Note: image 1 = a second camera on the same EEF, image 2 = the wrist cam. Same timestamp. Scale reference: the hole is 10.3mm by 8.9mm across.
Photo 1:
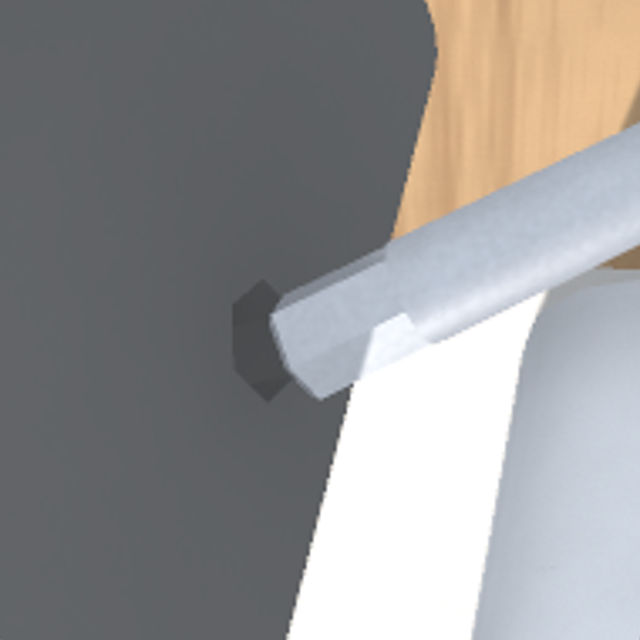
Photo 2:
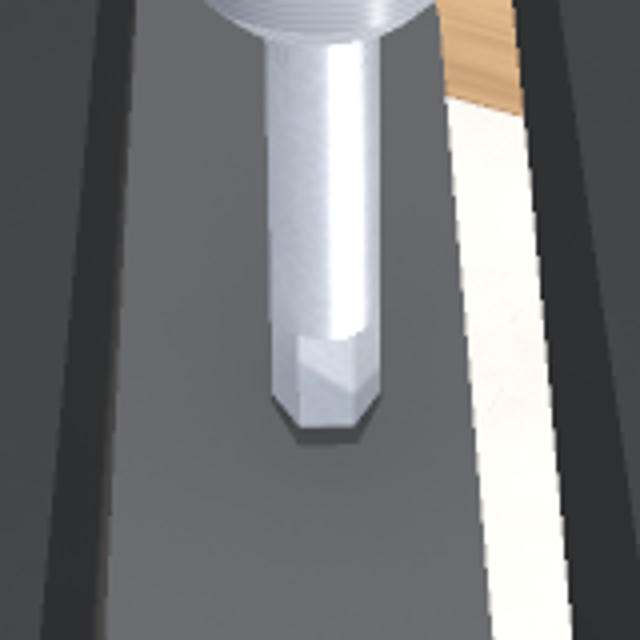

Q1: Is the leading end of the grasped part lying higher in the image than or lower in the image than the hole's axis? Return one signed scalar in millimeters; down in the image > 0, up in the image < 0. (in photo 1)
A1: 1.3
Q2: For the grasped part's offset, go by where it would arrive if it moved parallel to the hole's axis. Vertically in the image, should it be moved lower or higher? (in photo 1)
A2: Higher
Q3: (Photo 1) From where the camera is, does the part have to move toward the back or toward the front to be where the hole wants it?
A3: back
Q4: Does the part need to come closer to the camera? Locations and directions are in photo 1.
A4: No.
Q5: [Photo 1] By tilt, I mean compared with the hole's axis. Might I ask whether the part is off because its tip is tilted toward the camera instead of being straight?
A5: Yes
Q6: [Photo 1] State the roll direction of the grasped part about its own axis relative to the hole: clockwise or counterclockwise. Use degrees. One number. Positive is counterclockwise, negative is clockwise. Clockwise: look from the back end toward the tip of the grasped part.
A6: 0
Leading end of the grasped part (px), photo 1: (294, 350)
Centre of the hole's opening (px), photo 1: (265, 340)
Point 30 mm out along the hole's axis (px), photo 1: (612, 263)
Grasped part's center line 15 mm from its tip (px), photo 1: (470, 265)
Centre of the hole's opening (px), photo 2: (326, 397)
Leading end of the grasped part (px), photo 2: (326, 397)
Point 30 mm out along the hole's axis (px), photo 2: (324, 195)
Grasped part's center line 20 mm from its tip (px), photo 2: (323, 203)
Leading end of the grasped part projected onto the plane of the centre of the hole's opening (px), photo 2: (326, 416)
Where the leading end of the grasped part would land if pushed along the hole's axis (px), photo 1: (259, 358)
